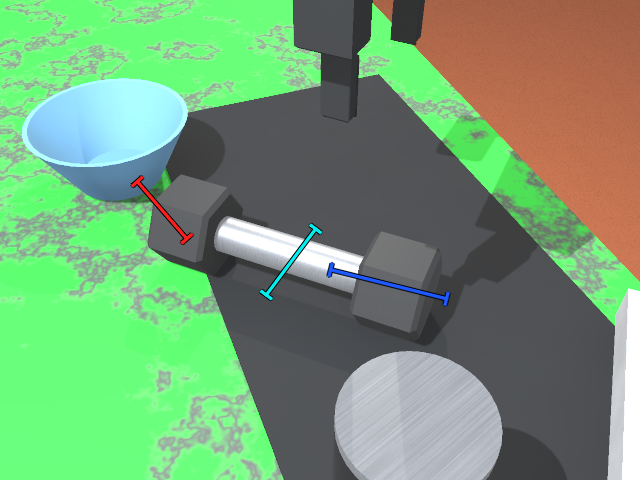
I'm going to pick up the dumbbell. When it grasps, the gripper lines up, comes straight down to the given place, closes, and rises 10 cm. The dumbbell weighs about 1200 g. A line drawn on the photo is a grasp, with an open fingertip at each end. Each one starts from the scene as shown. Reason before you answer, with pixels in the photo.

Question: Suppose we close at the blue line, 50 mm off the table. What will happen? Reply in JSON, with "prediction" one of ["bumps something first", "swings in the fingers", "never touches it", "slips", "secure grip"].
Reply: Open fingertips: (330, 269) and (446, 298)
Way in: clear.
The fingers overlap it by 3 mm from their tips.
They meet a corner or a slope.
That's too steep for friction to hold.
Answer: {"prediction": "slips"}

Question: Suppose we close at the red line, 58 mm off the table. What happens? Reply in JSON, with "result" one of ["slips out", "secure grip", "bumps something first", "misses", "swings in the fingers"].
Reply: Open fingertips: (137, 181) and (186, 238)
Way in: clear.
Between the pads: nothing. They close 5 mm short of it.
Answer: {"result": "misses"}
